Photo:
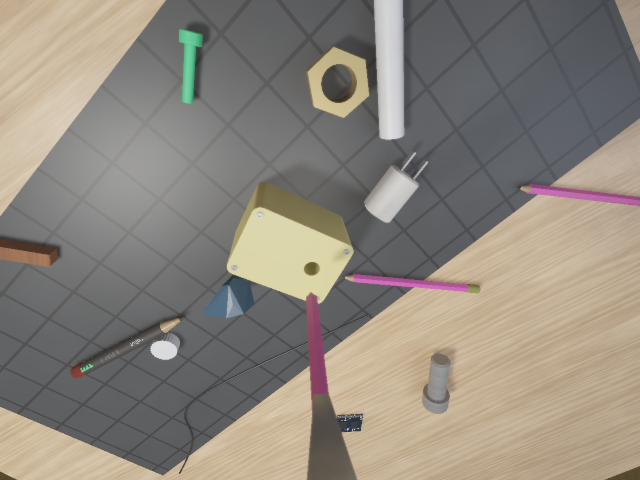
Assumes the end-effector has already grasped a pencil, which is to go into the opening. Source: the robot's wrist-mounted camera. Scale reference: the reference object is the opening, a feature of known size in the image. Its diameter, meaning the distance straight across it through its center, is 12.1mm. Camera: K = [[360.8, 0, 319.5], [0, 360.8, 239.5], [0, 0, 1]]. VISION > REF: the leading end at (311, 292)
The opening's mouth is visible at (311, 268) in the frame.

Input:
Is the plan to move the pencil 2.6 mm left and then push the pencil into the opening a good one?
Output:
No. That move goes the wrong way. Swing the pencil's rear end 11.8° away from the camera, pivoting on its leading end. Move the pencil 2.6 mm right. Then slide it straight in.
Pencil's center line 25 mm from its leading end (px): (312, 309)
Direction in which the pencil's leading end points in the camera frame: [-0.06, -0.28, 0.96]
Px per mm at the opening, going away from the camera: 1.1
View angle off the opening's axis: 32.7°
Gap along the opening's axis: 28.9 mm
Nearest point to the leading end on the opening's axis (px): (314, 291)
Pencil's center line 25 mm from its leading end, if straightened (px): (313, 316)
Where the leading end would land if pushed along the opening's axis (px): (308, 269)
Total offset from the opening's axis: 2.6 mm
